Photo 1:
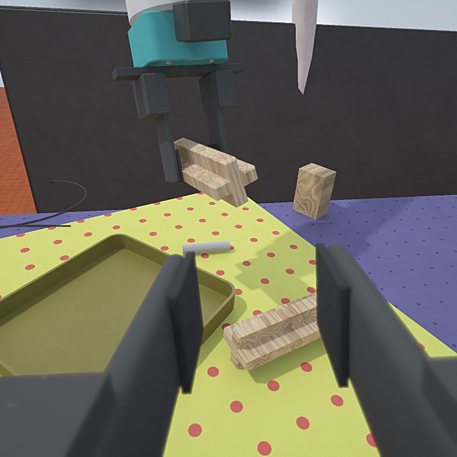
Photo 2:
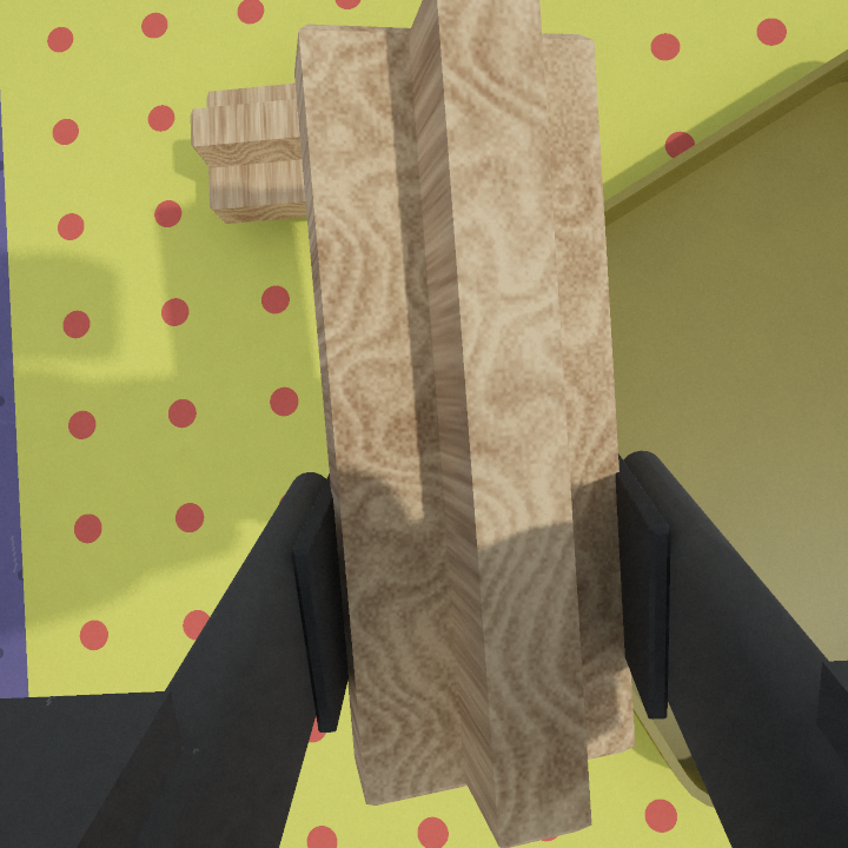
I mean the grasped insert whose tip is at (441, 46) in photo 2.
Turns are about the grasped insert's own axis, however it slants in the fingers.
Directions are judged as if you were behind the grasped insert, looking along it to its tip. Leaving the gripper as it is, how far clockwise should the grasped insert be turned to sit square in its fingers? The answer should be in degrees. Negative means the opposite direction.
-16.6
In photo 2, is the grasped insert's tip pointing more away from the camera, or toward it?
Away
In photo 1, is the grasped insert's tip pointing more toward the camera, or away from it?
Toward
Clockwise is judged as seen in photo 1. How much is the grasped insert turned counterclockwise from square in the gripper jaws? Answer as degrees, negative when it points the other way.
16.6
